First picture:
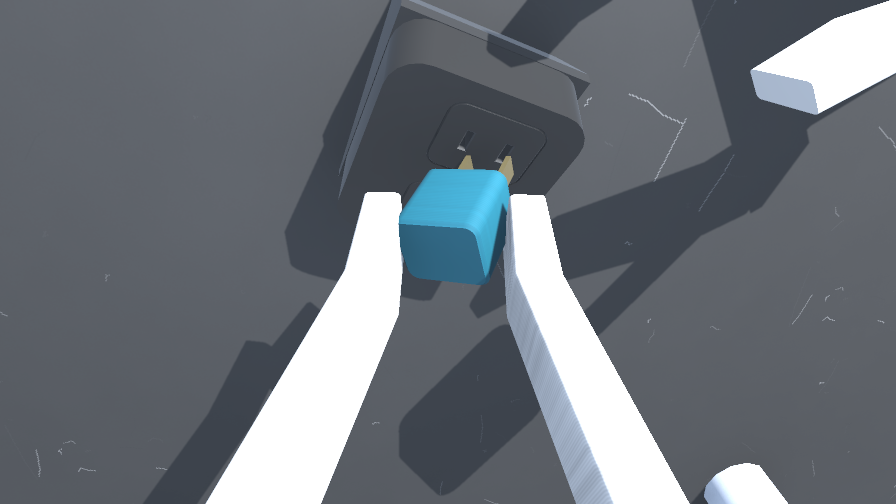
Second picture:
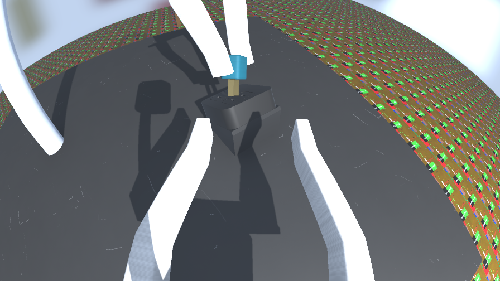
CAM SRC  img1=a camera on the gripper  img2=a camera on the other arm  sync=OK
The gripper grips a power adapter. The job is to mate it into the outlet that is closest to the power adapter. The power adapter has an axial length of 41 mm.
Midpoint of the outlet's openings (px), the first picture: (485, 147)
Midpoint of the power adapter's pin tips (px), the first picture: (490, 164)
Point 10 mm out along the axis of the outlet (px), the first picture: (486, 171)
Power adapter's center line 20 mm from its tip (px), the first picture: (468, 203)
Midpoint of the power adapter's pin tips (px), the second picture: (233, 95)
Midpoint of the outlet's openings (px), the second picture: (238, 97)
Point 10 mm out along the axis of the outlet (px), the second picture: (235, 88)
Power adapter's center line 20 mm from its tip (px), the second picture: (233, 76)
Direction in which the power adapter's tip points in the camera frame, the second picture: [-0.03, 0.96, 0.29]
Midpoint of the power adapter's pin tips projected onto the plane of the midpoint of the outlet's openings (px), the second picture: (234, 98)
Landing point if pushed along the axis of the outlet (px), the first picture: (489, 158)
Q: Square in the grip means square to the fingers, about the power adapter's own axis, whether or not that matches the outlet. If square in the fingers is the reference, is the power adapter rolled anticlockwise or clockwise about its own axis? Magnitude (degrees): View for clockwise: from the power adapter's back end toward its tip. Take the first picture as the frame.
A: 13° anticlockwise
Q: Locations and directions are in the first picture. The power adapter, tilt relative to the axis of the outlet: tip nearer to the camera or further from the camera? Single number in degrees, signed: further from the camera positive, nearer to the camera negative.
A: 10
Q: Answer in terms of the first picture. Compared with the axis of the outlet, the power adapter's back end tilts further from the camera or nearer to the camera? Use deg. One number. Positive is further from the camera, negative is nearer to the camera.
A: -10
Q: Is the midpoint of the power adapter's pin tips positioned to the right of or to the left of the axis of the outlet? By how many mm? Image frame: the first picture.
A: 1 mm right
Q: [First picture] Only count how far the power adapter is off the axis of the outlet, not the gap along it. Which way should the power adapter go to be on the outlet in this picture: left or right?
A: left
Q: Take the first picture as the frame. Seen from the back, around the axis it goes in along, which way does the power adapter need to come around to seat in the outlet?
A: Clockwise
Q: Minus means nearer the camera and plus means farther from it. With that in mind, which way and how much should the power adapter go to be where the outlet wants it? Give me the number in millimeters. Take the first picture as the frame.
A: -4 mm
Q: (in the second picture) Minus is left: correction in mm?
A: 4 mm
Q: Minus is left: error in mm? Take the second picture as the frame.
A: -4 mm
